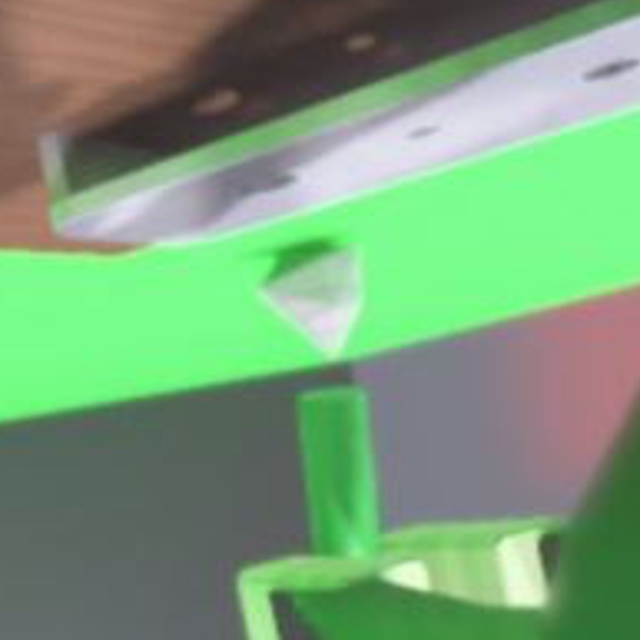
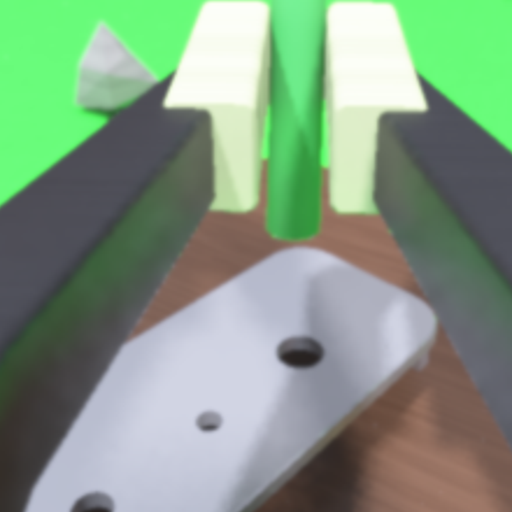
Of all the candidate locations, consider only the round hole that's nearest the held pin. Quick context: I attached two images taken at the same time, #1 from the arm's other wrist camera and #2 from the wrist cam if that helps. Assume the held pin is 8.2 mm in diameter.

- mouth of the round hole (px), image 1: (265, 185)
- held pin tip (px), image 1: (330, 393)
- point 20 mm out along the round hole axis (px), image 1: (296, 344)
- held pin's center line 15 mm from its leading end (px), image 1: (344, 510)
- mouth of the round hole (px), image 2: (300, 351)
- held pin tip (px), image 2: (293, 231)
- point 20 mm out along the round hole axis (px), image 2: (301, 252)
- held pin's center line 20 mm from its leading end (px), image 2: (296, 103)
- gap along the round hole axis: 27 mm
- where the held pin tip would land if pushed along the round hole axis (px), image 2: (291, 370)
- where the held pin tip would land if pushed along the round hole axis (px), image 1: (287, 174)
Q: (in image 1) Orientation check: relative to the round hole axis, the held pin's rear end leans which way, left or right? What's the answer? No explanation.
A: left
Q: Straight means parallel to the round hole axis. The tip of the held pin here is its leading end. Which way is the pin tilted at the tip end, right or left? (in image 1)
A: Right
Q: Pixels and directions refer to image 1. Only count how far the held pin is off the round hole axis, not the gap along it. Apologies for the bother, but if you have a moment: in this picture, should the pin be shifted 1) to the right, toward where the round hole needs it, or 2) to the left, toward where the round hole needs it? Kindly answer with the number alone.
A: 2
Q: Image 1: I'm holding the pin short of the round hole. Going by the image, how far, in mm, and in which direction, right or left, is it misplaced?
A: 3 mm, right
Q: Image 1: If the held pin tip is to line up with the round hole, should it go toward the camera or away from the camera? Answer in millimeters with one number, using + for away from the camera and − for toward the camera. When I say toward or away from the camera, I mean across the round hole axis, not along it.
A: 4
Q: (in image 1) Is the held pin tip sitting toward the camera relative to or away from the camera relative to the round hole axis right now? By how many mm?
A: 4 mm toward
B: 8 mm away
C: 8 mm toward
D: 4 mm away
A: A
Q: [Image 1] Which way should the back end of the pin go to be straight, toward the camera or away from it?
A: Toward the camera, by 9°.
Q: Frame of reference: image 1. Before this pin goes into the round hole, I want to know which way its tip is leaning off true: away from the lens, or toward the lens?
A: Toward the lens
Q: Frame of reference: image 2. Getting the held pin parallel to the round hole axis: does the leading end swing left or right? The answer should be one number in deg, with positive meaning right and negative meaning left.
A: 1
